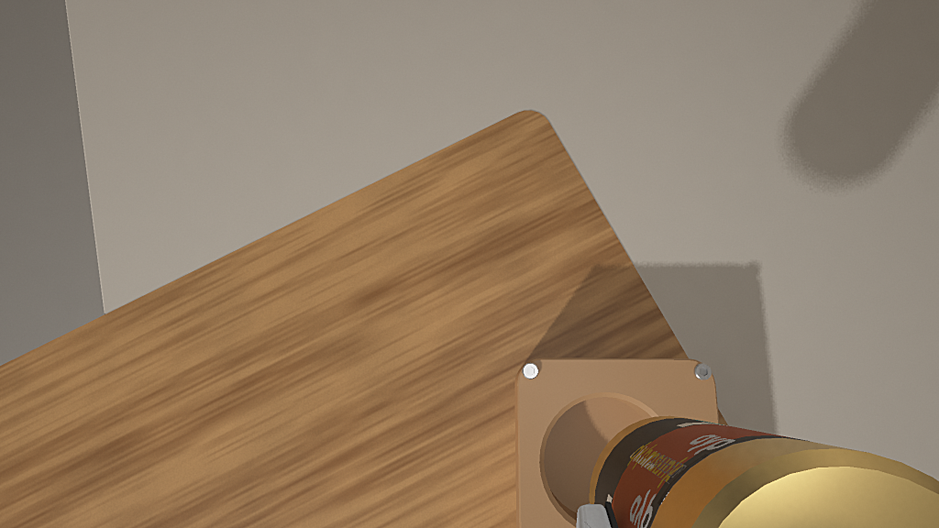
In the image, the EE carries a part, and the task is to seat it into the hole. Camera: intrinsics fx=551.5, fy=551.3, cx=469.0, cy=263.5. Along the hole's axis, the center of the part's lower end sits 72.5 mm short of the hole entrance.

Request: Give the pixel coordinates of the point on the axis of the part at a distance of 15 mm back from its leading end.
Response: (687, 512)
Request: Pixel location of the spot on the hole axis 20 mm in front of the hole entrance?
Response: (619, 471)
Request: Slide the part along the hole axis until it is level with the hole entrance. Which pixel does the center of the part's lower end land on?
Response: (616, 463)
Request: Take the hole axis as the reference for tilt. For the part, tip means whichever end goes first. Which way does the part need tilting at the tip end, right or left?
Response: Left
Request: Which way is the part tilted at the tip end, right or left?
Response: Right
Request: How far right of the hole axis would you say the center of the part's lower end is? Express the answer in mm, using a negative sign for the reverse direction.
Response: 3.0
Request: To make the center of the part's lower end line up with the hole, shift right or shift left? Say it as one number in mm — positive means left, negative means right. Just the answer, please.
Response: 3.0
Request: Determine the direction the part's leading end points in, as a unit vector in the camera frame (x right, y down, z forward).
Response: [0.09, 0.22, 0.97]
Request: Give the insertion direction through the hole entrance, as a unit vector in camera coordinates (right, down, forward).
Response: [0.05, 0.21, 0.98]
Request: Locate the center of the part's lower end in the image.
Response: (671, 500)
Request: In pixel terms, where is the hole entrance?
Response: (609, 463)
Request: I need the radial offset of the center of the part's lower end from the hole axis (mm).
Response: 3.0
